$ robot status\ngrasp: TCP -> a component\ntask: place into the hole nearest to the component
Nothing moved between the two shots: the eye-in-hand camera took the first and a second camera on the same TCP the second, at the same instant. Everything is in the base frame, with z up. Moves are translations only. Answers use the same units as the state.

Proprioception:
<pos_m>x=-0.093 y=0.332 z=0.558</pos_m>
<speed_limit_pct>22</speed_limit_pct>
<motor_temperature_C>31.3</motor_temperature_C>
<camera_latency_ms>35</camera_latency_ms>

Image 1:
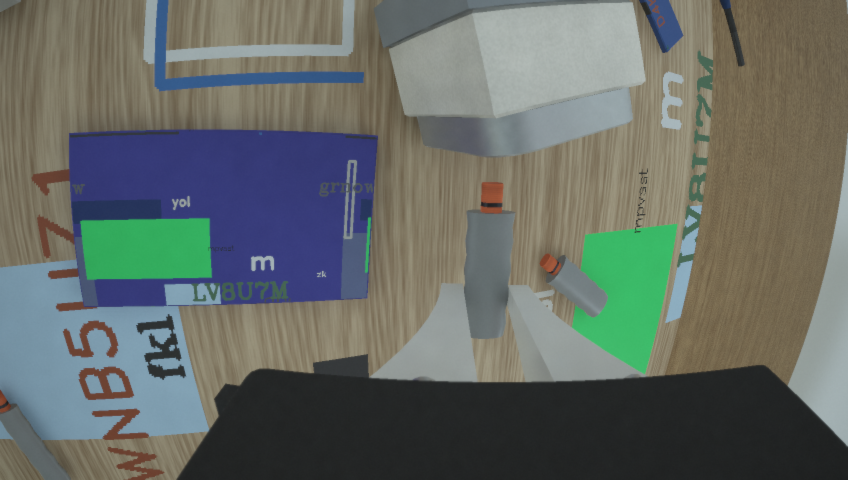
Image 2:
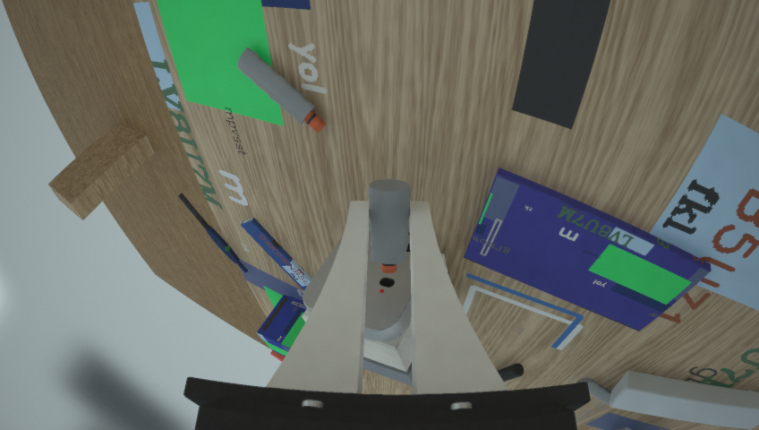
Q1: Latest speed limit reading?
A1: 22%
